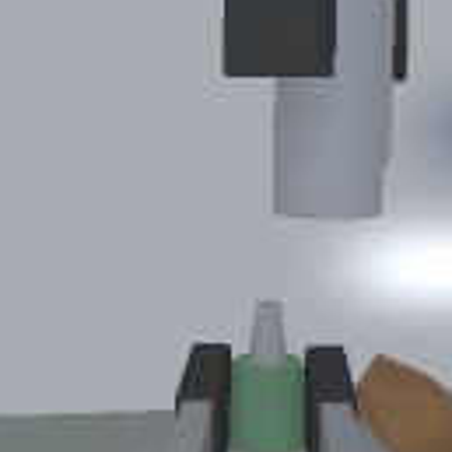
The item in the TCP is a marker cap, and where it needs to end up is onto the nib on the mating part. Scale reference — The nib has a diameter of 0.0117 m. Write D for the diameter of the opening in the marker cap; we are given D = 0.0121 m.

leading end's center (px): [327, 213]
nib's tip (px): [268, 302]
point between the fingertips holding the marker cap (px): [320, 79]
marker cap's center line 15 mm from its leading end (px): [329, 105]
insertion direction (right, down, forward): [-0.02, 1.00, 0.05]
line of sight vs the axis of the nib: 79°
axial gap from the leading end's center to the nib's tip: 14 mm
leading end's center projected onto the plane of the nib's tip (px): [325, 309]
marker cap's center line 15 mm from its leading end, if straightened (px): [329, 105]

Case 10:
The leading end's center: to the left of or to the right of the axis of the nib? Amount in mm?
right, 8 mm

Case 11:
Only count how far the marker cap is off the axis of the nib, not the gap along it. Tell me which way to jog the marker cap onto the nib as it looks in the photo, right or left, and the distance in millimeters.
Left, 8 millimeters

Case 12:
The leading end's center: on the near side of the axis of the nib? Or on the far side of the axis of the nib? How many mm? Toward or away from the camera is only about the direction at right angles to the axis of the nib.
Hard to tell from this view: probably between 9 mm to the near side and 3 mm to the far side. I'd look again from closer, or from another side.

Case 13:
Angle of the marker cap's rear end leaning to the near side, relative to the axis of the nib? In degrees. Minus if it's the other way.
0

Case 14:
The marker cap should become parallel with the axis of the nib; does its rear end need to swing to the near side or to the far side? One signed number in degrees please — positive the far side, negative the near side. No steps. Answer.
0
